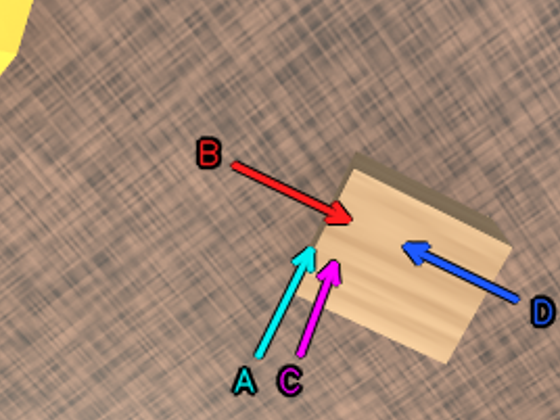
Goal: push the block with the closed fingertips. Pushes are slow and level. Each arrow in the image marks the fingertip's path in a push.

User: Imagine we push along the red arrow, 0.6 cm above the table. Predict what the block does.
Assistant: It slides along with almost no turn.
